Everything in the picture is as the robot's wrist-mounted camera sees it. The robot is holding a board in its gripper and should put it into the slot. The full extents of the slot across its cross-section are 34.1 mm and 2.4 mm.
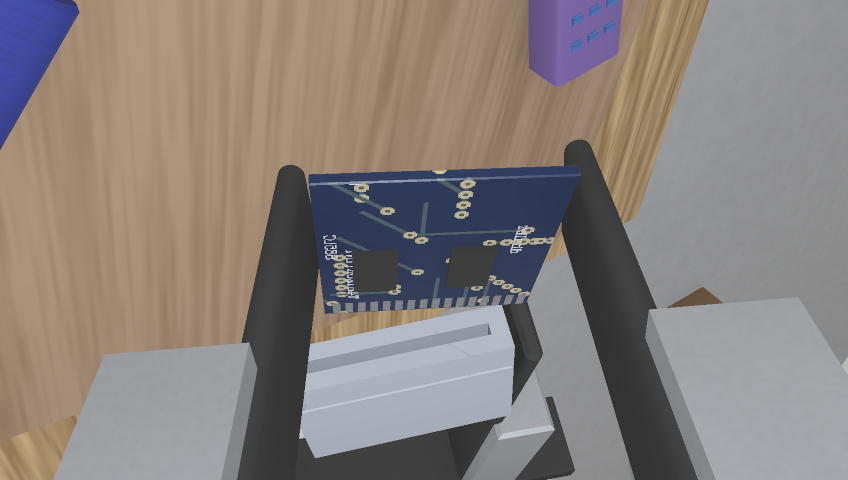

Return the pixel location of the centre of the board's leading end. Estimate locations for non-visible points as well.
[426, 304]
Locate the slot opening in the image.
[396, 348]
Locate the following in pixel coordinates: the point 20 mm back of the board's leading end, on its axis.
[435, 247]
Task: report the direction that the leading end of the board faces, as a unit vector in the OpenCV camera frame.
[-0.06, 0.49, 0.87]
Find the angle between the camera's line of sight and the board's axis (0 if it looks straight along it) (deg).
25
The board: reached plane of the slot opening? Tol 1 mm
No
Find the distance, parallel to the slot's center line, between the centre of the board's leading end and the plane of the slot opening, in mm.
11.7 mm
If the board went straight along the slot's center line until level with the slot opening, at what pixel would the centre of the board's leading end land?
[430, 339]
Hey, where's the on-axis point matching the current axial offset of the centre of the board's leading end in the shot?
[389, 314]
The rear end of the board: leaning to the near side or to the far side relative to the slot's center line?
Near side
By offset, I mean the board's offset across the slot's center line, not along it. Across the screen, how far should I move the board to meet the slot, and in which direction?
6.2 mm to the left
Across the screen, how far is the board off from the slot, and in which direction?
6.2 mm to the right
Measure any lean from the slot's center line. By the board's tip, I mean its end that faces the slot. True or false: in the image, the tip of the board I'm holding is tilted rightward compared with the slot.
False
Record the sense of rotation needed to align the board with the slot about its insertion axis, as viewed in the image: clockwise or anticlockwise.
anticlockwise
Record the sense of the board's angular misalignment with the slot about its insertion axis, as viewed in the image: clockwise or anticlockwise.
clockwise
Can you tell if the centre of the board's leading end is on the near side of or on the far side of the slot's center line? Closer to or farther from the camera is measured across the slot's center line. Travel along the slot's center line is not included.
Far side
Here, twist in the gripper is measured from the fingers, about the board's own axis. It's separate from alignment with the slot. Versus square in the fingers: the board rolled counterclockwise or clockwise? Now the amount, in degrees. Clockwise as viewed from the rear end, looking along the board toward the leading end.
1° counterclockwise
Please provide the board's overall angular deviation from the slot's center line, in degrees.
11
